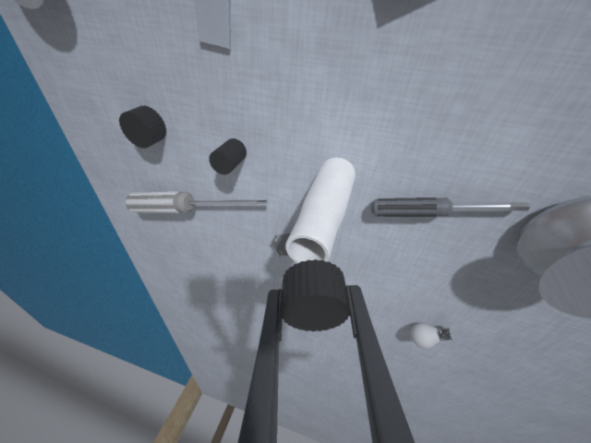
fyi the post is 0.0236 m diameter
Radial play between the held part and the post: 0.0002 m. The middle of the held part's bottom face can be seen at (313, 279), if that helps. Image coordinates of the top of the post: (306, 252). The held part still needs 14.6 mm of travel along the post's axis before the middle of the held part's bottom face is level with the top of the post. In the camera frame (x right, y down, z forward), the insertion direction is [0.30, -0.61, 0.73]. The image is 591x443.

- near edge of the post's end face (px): (311, 237)
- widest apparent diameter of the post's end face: 44 px
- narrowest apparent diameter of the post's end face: 30 px
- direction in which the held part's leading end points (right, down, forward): [0.00, -0.65, 0.76]
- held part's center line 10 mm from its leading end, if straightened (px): (307, 297)
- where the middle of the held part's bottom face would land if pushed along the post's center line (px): (320, 258)

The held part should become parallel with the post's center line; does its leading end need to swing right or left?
right

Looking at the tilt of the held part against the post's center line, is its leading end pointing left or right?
left

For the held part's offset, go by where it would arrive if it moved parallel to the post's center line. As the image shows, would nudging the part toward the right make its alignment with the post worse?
Yes

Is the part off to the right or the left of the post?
It's off to the right.
